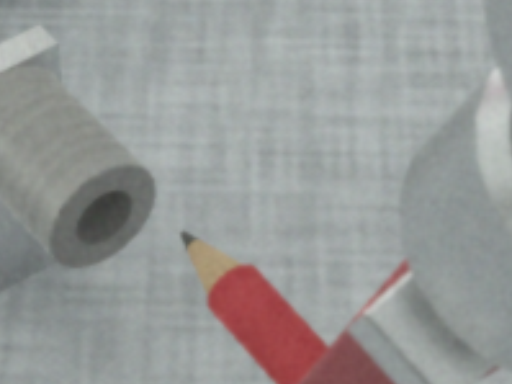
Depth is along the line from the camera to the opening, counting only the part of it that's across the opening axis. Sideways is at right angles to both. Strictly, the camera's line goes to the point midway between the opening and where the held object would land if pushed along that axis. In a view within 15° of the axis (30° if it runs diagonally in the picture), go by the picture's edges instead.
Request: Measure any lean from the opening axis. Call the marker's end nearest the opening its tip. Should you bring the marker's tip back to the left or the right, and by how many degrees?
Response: The left, 2°

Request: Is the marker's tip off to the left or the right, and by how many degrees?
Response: The right, 2°

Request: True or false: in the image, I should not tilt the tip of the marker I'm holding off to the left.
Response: False

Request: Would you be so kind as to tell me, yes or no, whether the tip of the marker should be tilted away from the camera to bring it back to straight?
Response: No

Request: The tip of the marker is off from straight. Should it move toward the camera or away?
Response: toward

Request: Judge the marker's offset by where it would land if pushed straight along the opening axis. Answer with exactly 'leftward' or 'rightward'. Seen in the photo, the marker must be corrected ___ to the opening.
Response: leftward

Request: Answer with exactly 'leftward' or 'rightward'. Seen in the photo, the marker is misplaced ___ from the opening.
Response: rightward
